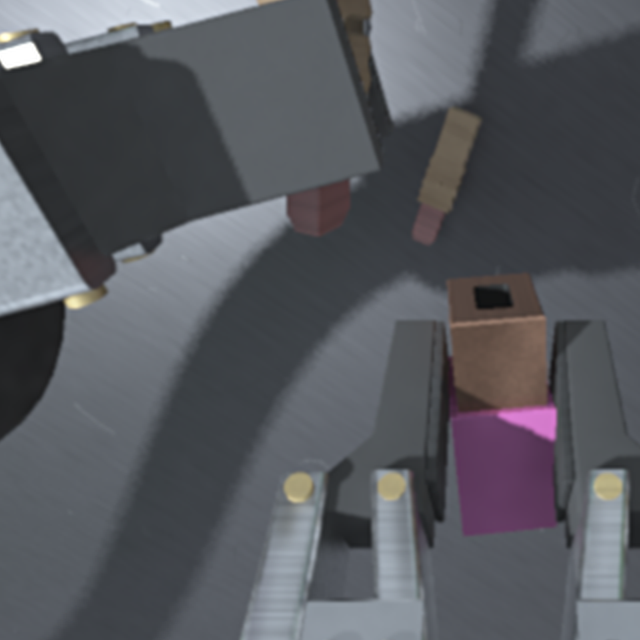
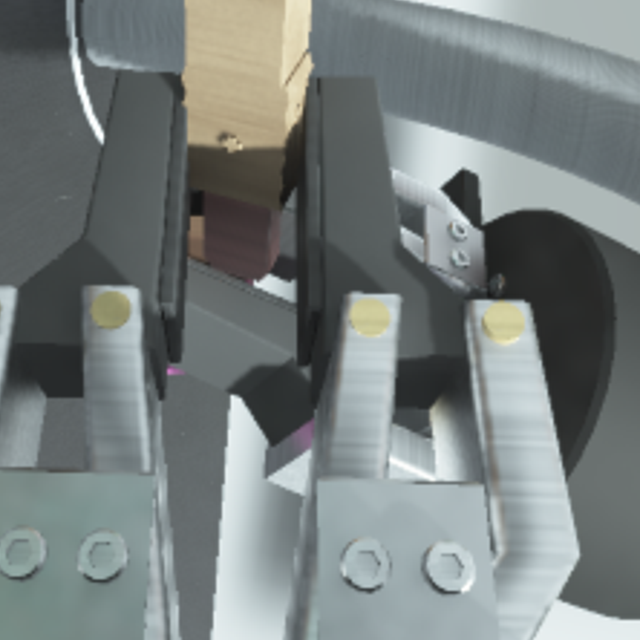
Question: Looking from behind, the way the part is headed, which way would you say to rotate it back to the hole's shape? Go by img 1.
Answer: Counterclockwise.
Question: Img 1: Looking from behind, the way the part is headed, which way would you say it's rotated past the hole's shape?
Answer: Clockwise.
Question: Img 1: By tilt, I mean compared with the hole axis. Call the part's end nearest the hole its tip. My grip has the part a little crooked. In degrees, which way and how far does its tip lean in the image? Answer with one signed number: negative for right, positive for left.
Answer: 10°
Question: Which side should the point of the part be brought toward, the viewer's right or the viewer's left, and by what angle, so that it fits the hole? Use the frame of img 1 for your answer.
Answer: The viewer's right, 10°
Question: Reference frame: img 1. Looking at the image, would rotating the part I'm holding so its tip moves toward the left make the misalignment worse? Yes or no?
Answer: Yes
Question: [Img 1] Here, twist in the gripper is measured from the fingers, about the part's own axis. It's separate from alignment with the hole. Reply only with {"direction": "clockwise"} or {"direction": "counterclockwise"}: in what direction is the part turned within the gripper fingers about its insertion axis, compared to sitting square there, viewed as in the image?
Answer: {"direction": "clockwise"}
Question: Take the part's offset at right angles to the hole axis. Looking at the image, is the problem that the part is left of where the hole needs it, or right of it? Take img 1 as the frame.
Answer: It's left of it.
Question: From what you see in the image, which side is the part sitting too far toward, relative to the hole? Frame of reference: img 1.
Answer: The left
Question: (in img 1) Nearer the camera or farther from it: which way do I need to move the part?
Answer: Farther from it.
